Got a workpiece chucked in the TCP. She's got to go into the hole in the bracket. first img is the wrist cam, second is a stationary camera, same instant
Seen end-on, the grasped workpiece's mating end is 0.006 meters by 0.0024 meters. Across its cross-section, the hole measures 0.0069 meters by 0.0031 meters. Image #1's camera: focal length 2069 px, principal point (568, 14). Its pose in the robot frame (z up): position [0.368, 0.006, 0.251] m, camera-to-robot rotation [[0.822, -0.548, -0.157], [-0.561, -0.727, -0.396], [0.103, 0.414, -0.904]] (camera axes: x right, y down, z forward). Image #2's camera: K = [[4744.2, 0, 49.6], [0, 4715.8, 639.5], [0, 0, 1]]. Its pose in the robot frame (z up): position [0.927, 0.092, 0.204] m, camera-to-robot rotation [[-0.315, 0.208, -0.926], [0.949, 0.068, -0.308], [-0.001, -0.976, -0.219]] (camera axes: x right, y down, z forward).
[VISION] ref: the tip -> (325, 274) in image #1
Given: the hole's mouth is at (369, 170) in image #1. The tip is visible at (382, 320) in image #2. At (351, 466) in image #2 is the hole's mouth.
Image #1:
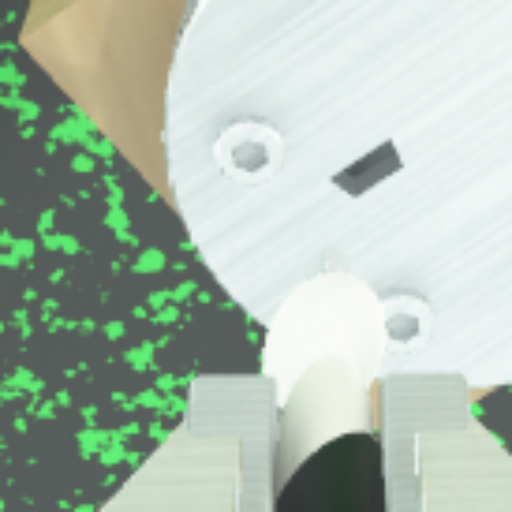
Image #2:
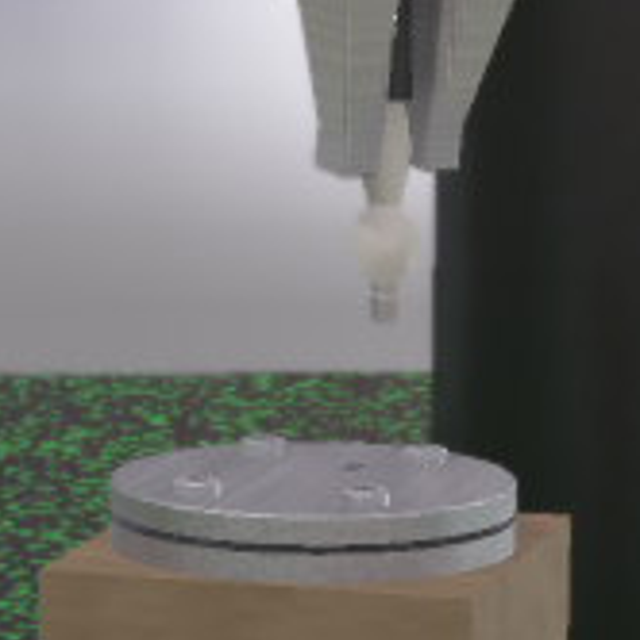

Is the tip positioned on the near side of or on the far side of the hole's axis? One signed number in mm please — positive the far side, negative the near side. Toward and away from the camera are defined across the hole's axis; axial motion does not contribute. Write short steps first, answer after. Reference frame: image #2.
Image #2: tip at (382, 320), hole at (351, 466)
Image #1: tip at (325, 274), hole at (369, 170)
Let g be the gap along the axis, d the offset away from image #2's camera, and s the offset to the right in image #2
s ≈ 3.9 mm
In image #2 it looks 19.8 mm out along the axis: 0.98 g + 0.18 d = 19.8
In image #1 it looks -3.8 mm across the axis (right is positive): -0.65 d - 0.76 s = -3.8
Solving: g = 20.0 mm, d = 1.3 mm
=> 1.3
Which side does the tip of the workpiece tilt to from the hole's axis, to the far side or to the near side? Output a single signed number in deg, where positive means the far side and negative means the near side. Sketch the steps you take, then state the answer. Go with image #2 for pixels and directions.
If it were straight, the workpiece would be seen about 81° from end-on
It's seen about 81° from end-on
Its rear end leans 81 - 81 = 0°
=> 0
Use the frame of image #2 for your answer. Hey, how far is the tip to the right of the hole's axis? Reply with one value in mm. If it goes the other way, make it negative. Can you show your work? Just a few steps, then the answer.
Tip at (382, 320), hole at (351, 466)
Gap along the axis ≈ 19.9 mm
Pushed straight in, it lands at (380, 465)
Its miss has a component of 29.1 px right
Scale that way ≈ 7.41 px/mm
Offset = 29.1 / 7.41 = 3.9 mm
=> 3.9
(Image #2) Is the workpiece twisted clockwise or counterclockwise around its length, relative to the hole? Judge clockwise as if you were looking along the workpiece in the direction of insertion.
counterclockwise
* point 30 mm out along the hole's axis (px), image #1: (375, 358)
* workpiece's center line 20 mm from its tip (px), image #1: (324, 419)
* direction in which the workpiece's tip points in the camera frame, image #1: [-0.10, -0.41, 0.90]
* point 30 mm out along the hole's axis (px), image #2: (353, 247)
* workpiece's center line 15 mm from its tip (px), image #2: (383, 209)
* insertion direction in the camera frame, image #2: [0.00, 0.98, 0.22]
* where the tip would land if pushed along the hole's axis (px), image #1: (325, 156)
